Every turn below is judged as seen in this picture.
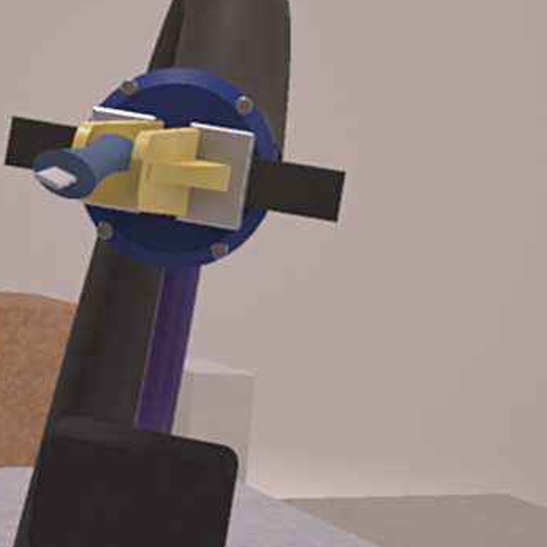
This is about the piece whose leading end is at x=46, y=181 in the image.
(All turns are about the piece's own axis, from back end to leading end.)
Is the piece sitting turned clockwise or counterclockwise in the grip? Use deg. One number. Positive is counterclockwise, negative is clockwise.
-17.8
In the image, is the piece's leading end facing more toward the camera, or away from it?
Toward
